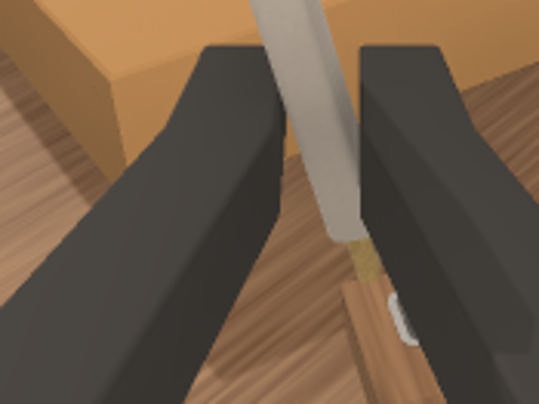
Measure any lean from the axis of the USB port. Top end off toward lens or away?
toward
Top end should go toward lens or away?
away
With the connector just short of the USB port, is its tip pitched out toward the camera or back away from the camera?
Back away from the camera
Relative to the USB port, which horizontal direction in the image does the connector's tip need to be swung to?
Left
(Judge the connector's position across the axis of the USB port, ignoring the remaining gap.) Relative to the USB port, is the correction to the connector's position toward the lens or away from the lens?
Away from the lens
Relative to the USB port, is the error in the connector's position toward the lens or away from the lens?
Toward the lens
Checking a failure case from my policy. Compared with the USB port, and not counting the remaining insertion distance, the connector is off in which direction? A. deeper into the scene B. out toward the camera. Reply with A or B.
B
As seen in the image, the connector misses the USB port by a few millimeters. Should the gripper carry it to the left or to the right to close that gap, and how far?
To the right, 4.1 mm
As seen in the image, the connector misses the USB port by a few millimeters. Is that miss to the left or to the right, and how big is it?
To the left, 4.1 mm
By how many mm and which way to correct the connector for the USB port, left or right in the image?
4.1 mm right
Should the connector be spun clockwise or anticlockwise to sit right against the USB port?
anticlockwise
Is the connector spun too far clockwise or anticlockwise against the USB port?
clockwise
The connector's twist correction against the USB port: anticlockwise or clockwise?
The twist correction is anticlockwise.
